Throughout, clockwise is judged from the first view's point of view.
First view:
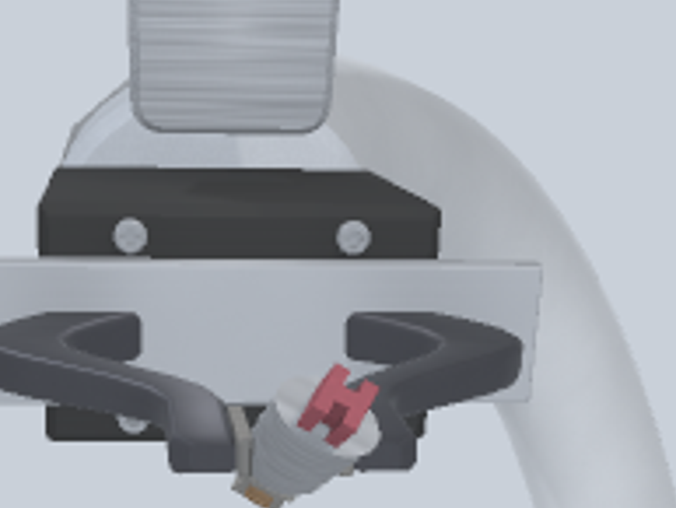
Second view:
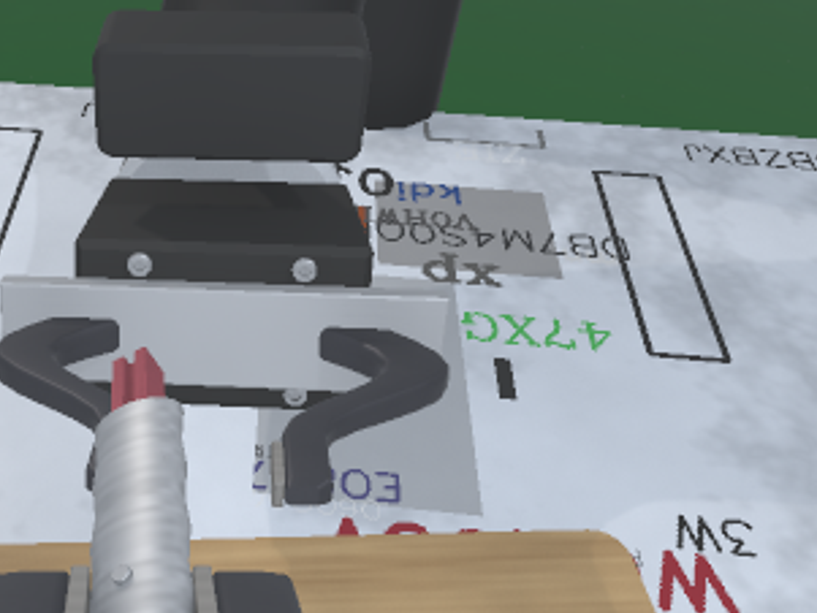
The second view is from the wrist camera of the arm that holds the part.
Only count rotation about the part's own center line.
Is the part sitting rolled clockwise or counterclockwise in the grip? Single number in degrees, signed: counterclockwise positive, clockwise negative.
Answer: -29.8
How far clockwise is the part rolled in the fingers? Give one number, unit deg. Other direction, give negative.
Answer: +29.8
